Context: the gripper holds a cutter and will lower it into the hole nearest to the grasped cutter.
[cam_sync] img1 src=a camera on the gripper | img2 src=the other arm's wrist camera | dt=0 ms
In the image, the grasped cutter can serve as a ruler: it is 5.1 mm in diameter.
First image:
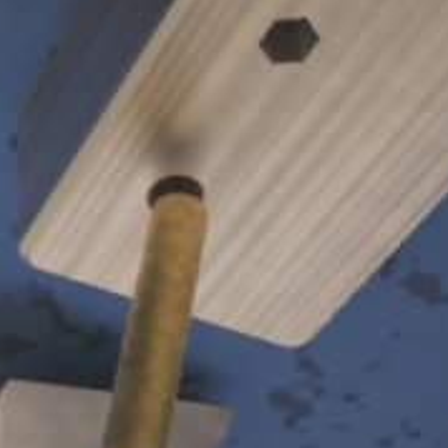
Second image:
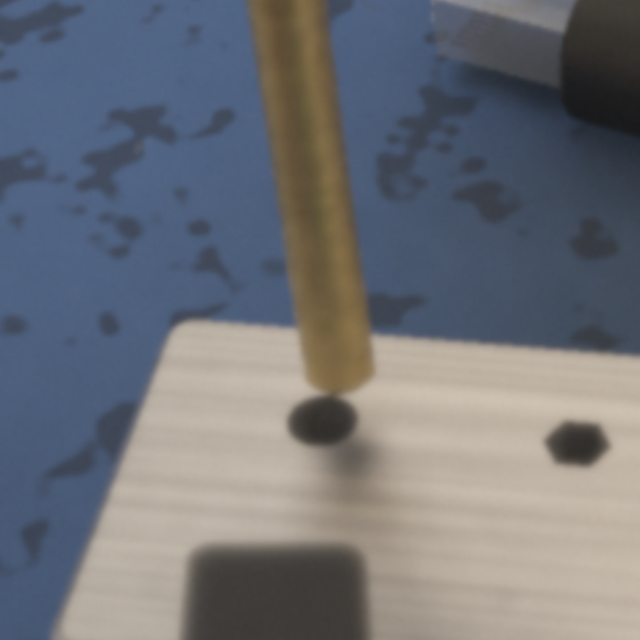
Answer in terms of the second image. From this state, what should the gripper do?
Swing the cutter's rear end 12 deg toward the camera, pivoting on its leading end. Move the cutter 1.8 mm left. Then slide it straight in.
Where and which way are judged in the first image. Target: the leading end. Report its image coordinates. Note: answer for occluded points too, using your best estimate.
(180, 211)
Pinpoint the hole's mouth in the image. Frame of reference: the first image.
(175, 196)
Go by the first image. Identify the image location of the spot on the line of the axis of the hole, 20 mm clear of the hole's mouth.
(191, 361)
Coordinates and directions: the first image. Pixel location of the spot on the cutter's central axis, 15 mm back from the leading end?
(156, 332)
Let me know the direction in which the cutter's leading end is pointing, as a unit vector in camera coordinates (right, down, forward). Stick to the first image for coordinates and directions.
[0.20, -0.80, 0.57]
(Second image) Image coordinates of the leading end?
(341, 379)
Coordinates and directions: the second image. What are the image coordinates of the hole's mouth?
(322, 420)
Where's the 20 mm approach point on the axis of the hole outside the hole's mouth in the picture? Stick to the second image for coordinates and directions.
(290, 213)
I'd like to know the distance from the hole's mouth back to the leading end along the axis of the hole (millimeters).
3.8
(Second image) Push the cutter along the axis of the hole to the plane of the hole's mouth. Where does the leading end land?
(346, 415)
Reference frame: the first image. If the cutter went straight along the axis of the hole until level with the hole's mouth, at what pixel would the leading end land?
(177, 182)
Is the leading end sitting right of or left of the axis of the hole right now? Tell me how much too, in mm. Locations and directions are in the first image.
0.3 mm right
